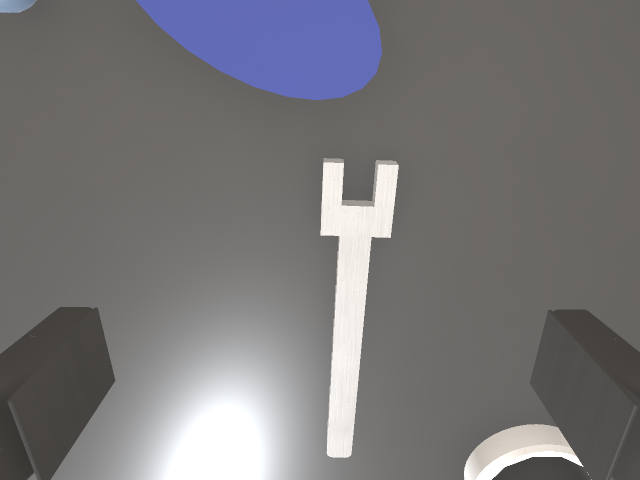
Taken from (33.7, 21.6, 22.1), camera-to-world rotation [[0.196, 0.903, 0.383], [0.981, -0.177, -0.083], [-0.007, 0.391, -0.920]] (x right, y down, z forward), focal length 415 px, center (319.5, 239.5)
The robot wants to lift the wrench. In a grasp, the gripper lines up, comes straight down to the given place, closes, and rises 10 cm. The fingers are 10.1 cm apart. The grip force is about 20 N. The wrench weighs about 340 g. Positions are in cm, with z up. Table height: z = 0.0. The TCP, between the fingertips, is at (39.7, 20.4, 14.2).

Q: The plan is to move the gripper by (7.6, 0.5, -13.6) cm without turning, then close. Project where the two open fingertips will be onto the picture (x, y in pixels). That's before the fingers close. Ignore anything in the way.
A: (271, 305) and (438, 306)

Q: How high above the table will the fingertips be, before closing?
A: 0.6 cm

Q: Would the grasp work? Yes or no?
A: Yes
